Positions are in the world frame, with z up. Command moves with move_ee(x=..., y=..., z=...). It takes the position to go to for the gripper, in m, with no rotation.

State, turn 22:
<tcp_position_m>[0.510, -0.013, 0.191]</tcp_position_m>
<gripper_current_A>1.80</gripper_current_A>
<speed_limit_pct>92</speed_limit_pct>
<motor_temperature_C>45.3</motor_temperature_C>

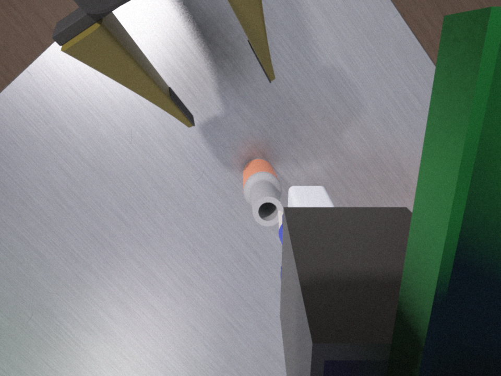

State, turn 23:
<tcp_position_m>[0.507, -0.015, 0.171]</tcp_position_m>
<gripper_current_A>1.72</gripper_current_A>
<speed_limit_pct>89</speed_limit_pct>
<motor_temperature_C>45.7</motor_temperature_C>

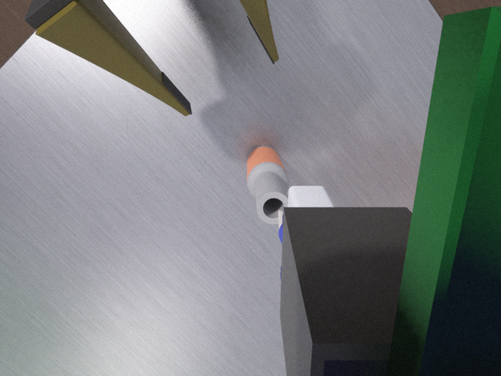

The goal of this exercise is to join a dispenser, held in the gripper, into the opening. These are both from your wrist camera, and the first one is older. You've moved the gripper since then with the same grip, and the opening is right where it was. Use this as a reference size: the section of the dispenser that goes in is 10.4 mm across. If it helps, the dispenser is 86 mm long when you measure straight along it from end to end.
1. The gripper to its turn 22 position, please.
move_ee(x=0.510, y=-0.013, z=0.191)

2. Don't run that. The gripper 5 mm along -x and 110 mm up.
move_ee(x=0.502, y=-0.015, z=0.281)
